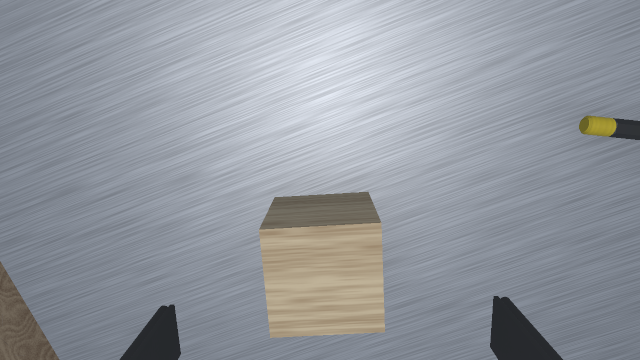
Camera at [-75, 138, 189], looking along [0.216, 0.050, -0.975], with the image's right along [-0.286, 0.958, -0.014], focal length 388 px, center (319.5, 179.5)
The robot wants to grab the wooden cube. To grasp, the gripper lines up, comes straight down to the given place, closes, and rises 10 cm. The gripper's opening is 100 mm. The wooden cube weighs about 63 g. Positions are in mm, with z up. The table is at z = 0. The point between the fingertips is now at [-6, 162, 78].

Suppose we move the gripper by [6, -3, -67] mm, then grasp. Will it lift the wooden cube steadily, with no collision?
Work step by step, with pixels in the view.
Open fingertips: [220, 256] and [423, 251]
Their height above the table: 11 mm
Way in: clear.
The fingers overlap it by 37 mm from their tips.
Width at the pads: 46 mm
Once gripped, the pads press on it head-on.
Weight: about 63 g
Center of mass: [324, 257], 4 mm horizontally from the middle of where it's gripped
The pads can hold that.
Answer: Yes.
